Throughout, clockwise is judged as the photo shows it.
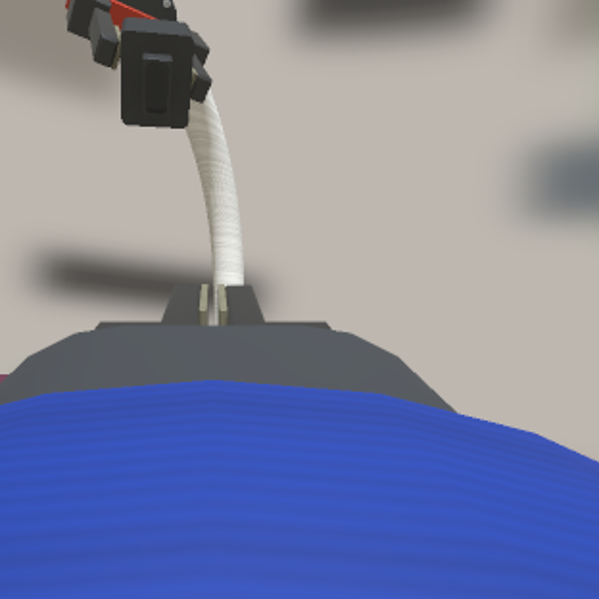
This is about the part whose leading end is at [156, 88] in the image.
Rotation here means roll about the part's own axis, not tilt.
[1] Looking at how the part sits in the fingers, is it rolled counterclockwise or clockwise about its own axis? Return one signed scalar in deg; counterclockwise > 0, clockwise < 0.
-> 18.8
